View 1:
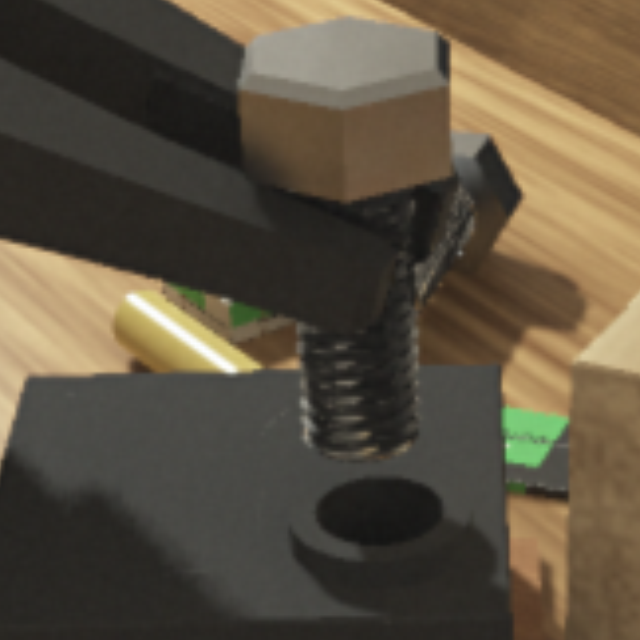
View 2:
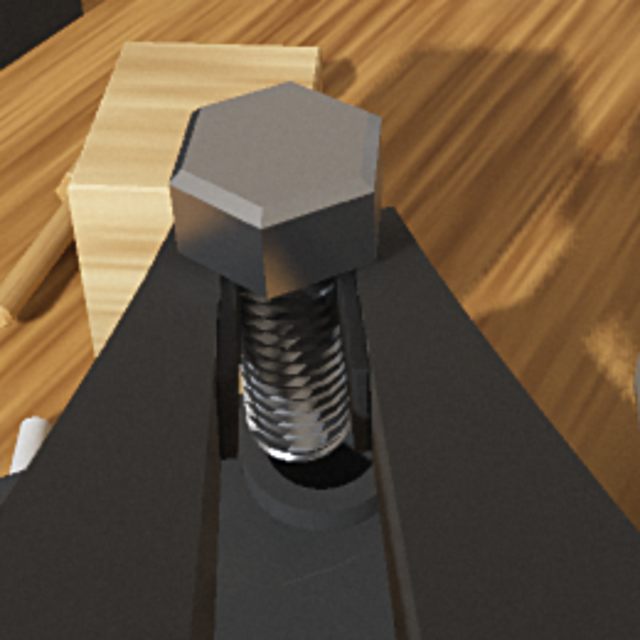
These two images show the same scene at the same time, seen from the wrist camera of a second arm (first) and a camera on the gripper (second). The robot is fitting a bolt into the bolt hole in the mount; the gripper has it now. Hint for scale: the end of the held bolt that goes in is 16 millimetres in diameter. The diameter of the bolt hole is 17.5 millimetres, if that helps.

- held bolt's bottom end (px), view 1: (361, 435)

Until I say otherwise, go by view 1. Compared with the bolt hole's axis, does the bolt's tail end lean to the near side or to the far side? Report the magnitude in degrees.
1° to the far side

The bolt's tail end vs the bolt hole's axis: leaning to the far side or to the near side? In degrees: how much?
1° to the far side
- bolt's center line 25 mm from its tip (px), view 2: (290, 296)
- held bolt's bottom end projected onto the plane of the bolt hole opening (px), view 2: (301, 459)
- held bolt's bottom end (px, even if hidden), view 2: (300, 419)

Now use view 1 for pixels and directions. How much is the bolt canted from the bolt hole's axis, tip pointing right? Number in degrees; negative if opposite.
-1
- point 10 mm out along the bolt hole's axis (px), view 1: (376, 446)
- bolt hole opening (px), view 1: (379, 510)
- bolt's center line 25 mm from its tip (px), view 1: (354, 262)

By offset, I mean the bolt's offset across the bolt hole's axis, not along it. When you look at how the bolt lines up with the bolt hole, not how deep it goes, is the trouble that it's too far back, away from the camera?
Yes

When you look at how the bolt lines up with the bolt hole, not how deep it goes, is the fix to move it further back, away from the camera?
No
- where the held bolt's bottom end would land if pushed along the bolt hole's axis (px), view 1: (364, 494)
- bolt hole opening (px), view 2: (322, 439)
